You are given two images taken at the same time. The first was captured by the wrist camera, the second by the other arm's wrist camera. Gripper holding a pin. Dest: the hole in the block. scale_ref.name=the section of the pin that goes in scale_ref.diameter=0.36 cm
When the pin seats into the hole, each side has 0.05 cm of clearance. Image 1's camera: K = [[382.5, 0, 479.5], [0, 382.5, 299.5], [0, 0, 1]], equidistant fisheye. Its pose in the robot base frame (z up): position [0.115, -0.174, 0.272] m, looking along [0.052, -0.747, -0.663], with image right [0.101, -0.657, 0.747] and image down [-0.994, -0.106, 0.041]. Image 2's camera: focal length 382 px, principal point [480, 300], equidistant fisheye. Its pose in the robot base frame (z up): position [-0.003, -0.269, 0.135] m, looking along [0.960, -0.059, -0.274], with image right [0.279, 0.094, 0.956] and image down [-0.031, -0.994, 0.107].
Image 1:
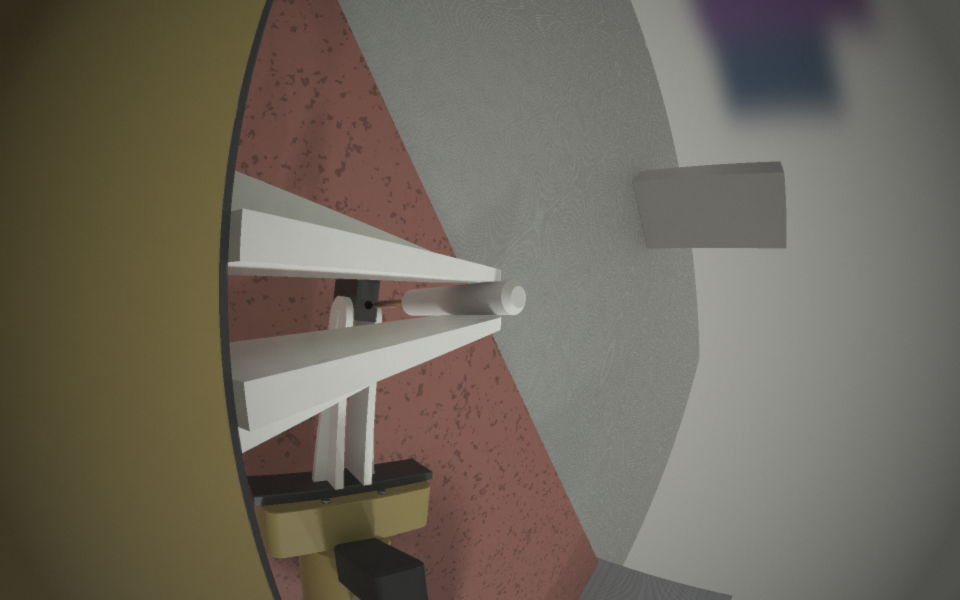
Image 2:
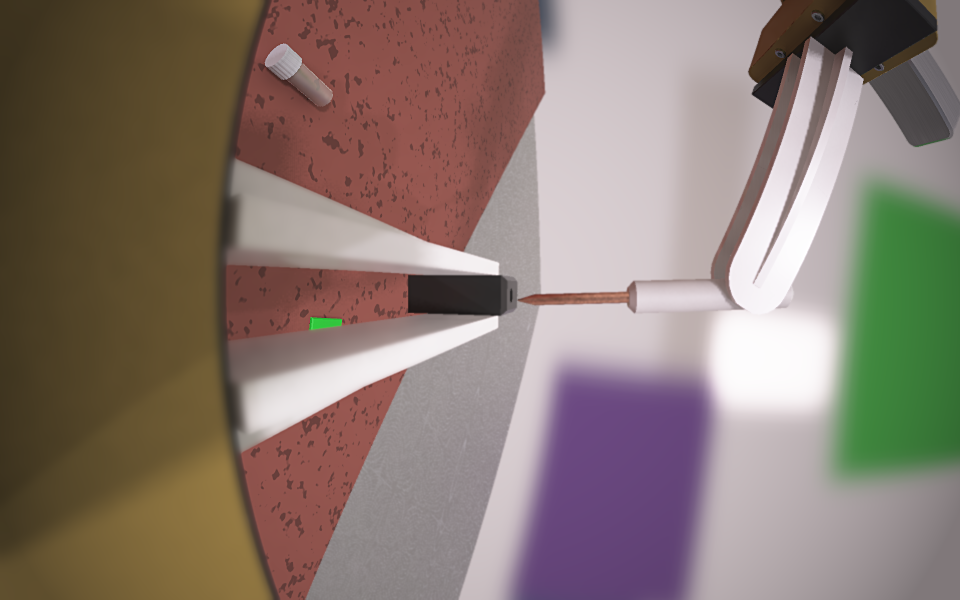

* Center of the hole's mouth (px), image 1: [368, 304]
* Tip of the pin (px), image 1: [373, 304]
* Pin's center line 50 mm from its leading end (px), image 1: [429, 301]
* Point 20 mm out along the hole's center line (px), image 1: [388, 306]
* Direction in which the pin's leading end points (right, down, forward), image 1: [-0.66, 0.03, 0.75]
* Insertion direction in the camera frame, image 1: [-0.69, -0.02, 0.73]
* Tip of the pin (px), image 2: [517, 300]
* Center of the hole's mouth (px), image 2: [511, 295]
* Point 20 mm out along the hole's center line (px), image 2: [573, 296]
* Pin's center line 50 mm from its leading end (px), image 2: [671, 296]
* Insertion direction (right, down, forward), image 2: [-0.96, -0.02, 0.27]
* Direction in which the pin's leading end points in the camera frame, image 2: [-0.97, 0.03, 0.22]
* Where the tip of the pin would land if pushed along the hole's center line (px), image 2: [511, 300]
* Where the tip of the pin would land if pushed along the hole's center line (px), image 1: [371, 304]

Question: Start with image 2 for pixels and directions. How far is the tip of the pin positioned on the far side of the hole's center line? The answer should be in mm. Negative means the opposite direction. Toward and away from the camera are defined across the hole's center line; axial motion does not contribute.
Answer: 0.3

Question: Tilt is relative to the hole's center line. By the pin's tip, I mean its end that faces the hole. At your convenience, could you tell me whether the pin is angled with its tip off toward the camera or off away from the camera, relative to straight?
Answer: Toward

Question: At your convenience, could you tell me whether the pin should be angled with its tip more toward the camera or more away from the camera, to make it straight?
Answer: Away

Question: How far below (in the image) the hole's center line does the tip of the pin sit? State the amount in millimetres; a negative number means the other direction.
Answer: 1.5

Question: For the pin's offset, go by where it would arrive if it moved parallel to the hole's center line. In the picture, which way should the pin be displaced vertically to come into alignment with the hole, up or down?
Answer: Up

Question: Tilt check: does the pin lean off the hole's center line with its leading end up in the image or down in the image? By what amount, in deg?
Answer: Down, 3°

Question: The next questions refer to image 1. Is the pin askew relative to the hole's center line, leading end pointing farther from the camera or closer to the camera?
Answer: Farther

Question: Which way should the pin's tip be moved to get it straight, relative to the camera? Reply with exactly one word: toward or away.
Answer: toward
